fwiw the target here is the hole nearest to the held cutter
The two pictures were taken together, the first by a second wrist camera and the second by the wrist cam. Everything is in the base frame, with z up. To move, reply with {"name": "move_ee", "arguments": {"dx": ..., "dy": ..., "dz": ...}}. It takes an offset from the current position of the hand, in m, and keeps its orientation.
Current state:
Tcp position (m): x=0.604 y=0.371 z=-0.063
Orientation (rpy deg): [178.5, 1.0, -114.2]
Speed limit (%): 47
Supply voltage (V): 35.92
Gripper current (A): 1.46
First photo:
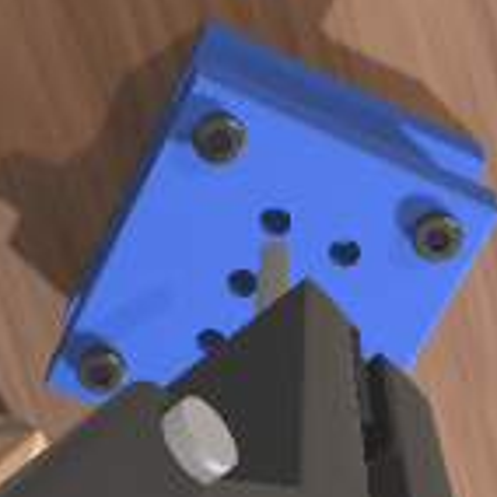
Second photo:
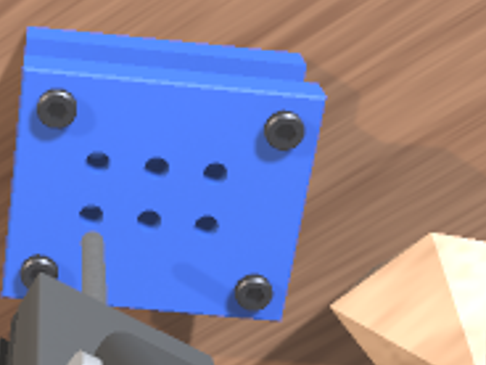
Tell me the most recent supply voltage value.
35.92 V

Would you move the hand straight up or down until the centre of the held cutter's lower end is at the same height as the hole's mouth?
{"name": "move_ee", "arguments": {"dx": 0.000, "dy": 0.000, "dz": -0.008}}

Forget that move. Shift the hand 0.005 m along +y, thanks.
{"name": "move_ee", "arguments": {"dx": 0.000, "dy": 0.005, "dz": 0.000}}
